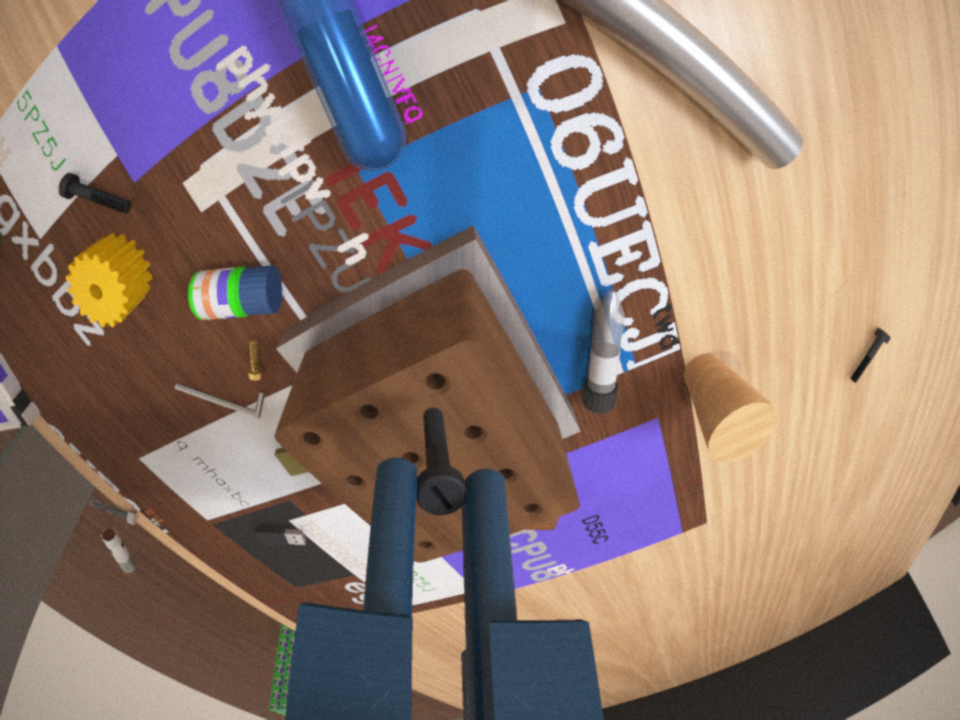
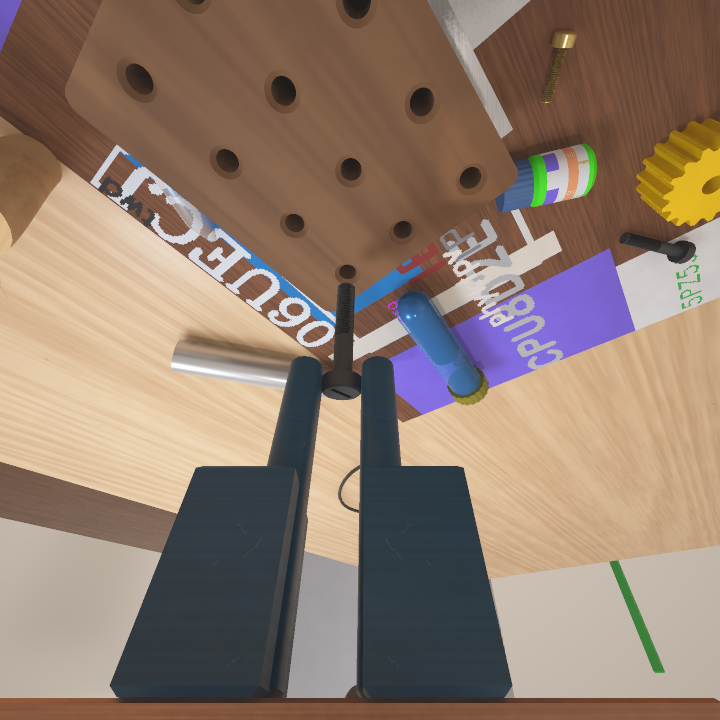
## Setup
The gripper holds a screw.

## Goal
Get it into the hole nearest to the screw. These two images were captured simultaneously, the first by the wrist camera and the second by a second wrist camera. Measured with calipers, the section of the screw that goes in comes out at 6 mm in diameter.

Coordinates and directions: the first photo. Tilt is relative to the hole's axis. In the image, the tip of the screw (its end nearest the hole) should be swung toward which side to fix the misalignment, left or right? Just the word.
right
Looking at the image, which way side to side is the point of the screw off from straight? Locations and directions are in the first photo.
Left
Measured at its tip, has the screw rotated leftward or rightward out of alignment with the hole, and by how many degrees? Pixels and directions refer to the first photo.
Leftward, 3°
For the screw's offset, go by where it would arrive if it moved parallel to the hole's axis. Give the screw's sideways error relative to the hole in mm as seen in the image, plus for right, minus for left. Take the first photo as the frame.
-1 mm
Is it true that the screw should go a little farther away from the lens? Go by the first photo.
No
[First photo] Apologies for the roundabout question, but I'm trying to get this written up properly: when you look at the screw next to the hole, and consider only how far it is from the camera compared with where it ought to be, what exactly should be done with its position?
Move it closer to the camera
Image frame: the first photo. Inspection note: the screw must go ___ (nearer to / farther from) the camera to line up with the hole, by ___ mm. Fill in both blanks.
Nearer to, 3 mm
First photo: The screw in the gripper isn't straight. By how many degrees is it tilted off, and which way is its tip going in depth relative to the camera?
13°, tip away from the camera
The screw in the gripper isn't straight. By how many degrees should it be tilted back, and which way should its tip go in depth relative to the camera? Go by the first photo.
13°, tip toward the camera
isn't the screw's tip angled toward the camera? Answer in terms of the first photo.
no
